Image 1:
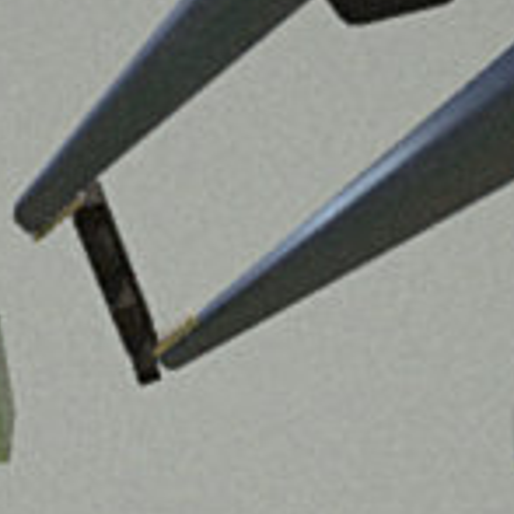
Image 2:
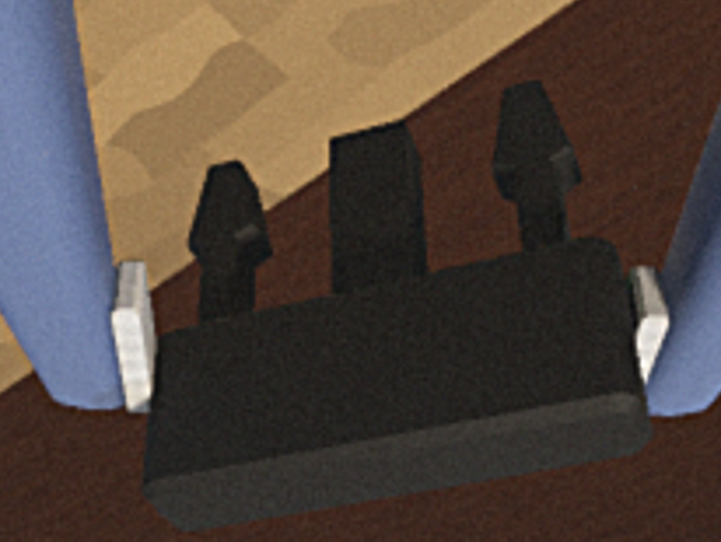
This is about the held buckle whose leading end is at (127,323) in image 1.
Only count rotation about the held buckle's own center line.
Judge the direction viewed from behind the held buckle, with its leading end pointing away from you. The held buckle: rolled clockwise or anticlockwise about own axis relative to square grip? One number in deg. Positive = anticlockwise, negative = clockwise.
21
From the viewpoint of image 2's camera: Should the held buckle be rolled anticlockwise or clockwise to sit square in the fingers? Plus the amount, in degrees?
clockwise, 21°
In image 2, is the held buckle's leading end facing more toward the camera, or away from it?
away
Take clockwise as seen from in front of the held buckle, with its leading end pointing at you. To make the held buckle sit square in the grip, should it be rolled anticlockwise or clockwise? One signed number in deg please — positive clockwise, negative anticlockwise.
-21
